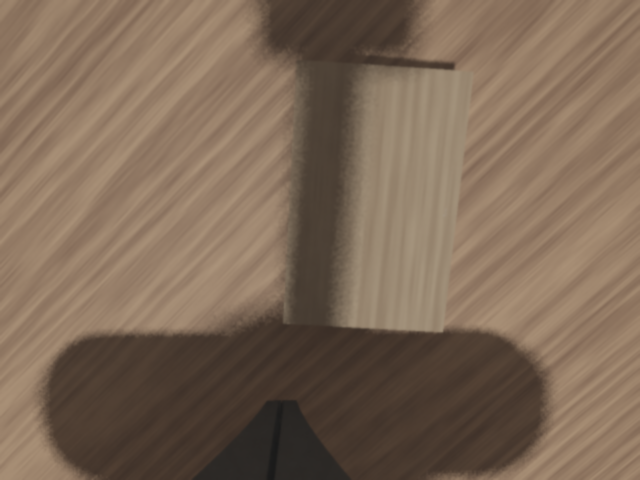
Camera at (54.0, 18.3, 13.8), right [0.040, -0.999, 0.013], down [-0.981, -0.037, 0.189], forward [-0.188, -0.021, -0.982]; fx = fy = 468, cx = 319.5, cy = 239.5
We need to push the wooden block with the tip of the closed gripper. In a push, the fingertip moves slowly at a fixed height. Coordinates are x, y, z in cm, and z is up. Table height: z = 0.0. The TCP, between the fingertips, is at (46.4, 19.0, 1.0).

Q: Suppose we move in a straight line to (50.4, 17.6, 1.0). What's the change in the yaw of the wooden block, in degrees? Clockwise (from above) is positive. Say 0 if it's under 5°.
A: 0

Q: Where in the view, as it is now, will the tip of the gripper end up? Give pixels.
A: (335, 278)

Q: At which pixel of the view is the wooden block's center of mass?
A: (368, 199)

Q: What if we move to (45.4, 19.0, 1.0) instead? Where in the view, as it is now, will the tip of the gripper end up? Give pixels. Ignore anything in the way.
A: (281, 438)
